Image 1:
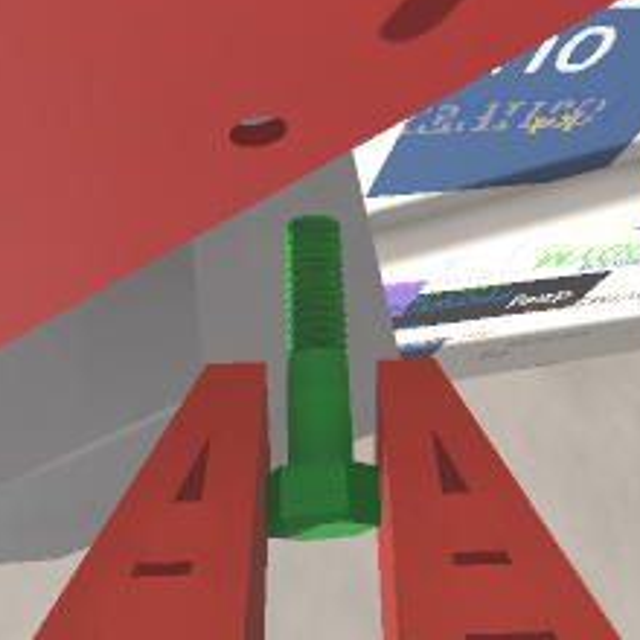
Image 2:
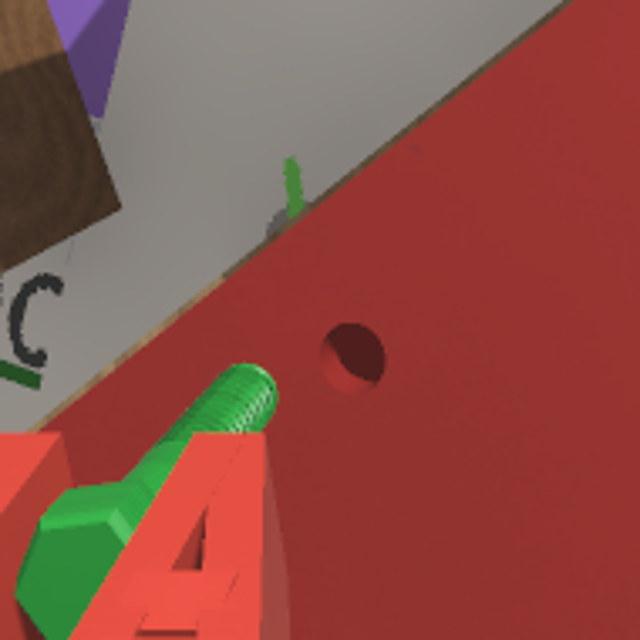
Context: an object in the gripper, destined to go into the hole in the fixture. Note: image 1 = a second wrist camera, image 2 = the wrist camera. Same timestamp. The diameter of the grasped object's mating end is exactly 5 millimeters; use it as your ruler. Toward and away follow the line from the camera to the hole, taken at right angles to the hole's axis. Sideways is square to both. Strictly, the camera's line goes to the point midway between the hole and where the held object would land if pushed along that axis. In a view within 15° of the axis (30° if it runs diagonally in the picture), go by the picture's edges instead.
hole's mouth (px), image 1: (258, 132)
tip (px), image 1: (312, 226)
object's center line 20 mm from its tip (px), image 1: (322, 497)
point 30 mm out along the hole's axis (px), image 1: (315, 511)
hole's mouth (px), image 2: (352, 358)
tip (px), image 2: (245, 396)
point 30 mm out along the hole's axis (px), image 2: (101, 591)
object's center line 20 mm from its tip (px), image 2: (100, 565)
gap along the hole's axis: 9.4 mm
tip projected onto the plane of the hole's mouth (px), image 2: (312, 339)
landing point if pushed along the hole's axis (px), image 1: (295, 132)
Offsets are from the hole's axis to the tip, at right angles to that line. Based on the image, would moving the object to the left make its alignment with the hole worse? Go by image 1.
No
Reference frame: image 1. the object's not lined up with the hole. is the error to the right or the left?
to the right
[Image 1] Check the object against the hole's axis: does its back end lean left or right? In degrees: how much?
left, 8 deg
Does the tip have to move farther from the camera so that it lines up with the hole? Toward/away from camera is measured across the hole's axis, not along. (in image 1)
no
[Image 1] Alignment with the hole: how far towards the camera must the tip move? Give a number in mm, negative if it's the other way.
+1.3
